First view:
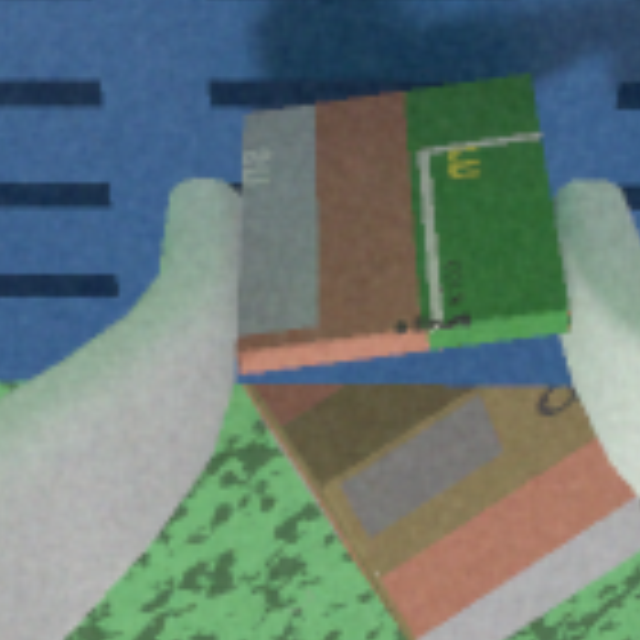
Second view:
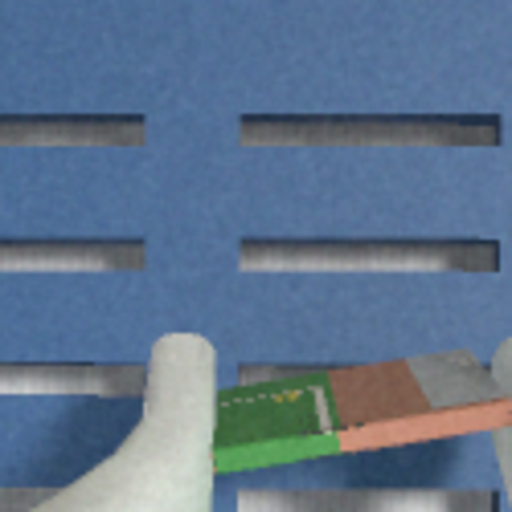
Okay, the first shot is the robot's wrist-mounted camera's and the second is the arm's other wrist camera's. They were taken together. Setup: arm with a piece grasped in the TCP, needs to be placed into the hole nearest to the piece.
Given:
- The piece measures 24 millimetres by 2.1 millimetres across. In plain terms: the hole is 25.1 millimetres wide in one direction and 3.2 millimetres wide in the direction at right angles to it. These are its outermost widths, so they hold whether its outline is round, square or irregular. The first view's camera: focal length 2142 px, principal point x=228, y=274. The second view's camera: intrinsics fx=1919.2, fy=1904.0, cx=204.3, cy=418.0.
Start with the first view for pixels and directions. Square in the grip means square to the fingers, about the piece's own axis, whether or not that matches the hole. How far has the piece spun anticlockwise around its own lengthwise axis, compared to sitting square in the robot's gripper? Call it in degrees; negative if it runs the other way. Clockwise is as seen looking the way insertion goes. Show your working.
Across its leading end, its midline runs from x=246, y=123 to x=532, y=82
Square in the fingers, that would run from x=243, y=102 to x=532, y=103
So it's rolled about 10° anticlockwise
Answer: +10
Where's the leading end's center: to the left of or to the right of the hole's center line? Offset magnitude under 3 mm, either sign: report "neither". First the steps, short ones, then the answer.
Leading end at x=388, y=103, hole at x=358, y=94
Gap along the axis ≈ 0.9 mm
Pushed straight in, it lands at x=387, y=95
Its miss has a component of 28.9 px to the right
Scale that way ≈ 11.99 px/mm
Offset = 28.9 / 11.99 = 2.4 mm
Answer: neither
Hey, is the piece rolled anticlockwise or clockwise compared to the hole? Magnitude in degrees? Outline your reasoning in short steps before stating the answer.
Across its leading end, its midline runs from x=246, y=123 to x=532, y=82
Matched to the hole, that would run from x=243, y=102 to x=532, y=103
So it's rolled about 10° anticlockwise
Answer: 10° anticlockwise
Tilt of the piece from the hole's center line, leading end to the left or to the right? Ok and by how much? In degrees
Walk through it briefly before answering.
Leading end at x=388, y=103
30 mm back along its center line: x=401, y=326
If it were straight, that would be at x=398, y=382
The difference has a component of 4.1 px to the right
At about 13.74 px/mm, that's 4.1 / 13.74 = 0.3 mm
Its tail end leans asin(0.3 / 30) = 1° that way, so its leading end points to the left
Answer: 1° left
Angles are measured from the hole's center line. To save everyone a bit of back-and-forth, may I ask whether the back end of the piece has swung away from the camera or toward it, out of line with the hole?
Toward
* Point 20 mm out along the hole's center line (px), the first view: x=363, y=272
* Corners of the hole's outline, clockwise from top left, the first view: x=208, y=80, x=510, y=81, x=507, y=109, x=209, y=108
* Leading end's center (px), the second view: x=344, y=379
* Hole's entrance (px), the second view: x=369, y=380
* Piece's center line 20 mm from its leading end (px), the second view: x=354, y=413
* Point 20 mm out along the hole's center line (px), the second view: x=382, y=369
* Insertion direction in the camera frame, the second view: [0.03, 0.02, 1.00]
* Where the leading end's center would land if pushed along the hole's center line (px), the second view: x=343, y=379
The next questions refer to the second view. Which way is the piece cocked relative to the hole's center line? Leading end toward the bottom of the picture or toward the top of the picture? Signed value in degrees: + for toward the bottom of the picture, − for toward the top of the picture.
-11
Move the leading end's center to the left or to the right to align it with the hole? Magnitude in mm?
2.4 mm right
